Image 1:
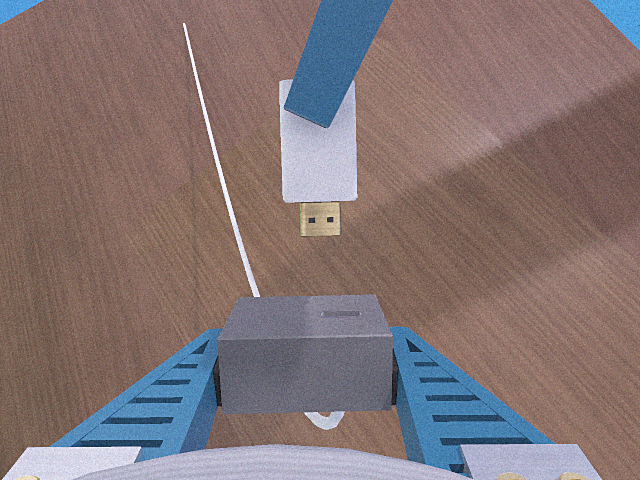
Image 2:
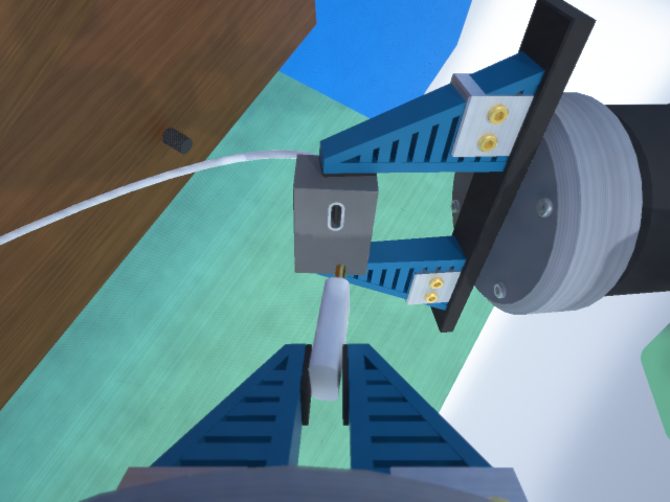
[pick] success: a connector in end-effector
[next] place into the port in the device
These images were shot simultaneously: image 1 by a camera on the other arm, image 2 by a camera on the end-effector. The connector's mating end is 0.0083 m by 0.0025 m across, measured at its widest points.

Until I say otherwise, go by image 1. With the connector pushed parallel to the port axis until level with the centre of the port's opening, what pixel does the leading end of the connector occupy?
(322, 317)
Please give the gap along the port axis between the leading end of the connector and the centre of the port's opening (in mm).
17
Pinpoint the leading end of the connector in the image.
(320, 236)
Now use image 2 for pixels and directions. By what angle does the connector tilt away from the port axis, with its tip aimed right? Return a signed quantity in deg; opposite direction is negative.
7
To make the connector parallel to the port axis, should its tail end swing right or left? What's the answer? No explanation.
right
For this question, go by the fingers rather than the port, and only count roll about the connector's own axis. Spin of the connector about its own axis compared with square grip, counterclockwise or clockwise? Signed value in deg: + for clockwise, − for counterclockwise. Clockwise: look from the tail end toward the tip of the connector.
0
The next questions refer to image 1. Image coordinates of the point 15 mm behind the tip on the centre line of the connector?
(318, 161)
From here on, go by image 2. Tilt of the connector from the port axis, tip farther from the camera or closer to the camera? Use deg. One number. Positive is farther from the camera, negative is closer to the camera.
0
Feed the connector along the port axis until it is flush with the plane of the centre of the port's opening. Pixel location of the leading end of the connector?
(341, 228)
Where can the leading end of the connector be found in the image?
(341, 274)
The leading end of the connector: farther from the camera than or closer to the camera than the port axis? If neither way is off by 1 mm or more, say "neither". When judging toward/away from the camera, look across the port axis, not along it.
farther
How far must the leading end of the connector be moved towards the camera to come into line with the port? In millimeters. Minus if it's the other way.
4
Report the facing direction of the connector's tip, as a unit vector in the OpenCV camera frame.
[0.13, -0.70, 0.70]
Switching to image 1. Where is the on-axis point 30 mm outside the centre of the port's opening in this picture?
(340, 172)
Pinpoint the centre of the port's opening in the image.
(341, 313)
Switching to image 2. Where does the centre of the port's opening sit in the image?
(336, 216)
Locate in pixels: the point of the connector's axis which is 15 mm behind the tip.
(333, 323)
